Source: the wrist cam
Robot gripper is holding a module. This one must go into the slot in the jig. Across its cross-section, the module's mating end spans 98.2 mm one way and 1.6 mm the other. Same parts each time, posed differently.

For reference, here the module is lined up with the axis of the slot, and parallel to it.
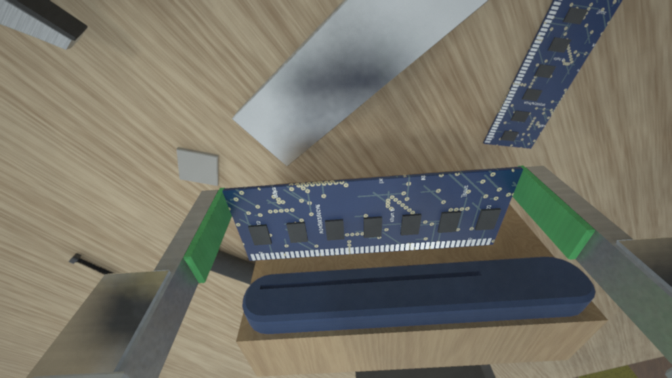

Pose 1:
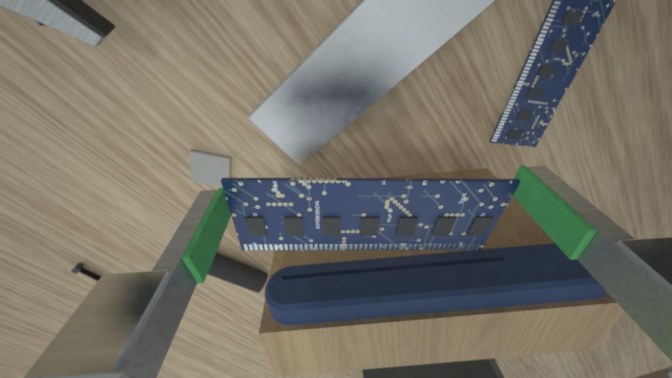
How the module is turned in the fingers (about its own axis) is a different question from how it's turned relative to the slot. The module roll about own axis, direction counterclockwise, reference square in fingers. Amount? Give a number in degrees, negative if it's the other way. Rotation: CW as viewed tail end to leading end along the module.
0

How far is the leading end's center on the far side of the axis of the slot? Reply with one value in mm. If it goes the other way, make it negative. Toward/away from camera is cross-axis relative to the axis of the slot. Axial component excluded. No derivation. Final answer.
-4

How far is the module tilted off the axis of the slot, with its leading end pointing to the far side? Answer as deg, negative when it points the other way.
6
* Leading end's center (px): (362, 248)
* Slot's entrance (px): (392, 268)
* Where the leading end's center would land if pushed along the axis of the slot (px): (363, 273)
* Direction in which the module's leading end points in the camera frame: [-0.02, 0.77, 0.64]

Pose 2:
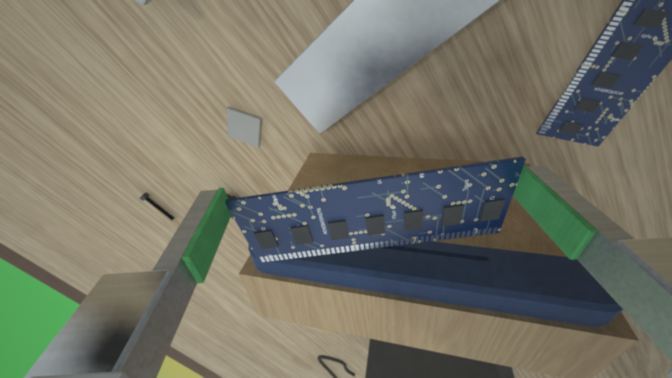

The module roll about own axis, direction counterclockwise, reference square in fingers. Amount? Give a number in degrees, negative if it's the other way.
0

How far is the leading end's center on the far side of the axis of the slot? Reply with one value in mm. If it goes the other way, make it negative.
-8

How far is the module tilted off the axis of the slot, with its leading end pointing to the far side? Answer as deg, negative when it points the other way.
4
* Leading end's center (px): (374, 247)
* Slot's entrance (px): (368, 244)
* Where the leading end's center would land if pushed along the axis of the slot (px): (374, 257)
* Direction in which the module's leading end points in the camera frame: [0.16, 0.75, 0.65]

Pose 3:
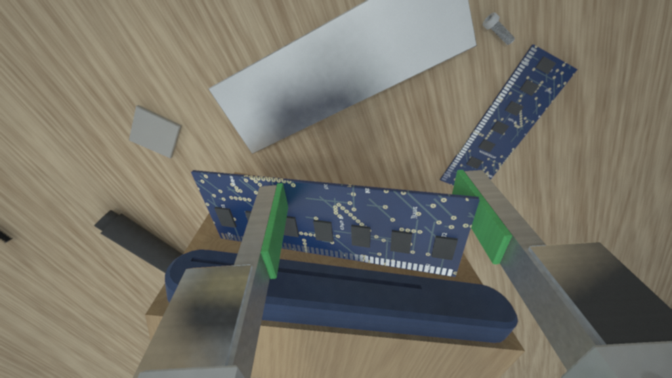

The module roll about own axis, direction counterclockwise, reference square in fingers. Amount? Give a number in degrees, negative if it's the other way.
-16

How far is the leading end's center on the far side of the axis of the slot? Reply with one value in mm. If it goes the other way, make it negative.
1

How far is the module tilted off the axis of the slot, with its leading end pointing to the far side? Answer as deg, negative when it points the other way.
9
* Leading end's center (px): (325, 254)
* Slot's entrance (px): (312, 273)
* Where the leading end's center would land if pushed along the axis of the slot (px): (320, 274)
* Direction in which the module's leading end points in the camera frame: [0.07, 0.80, 0.60]
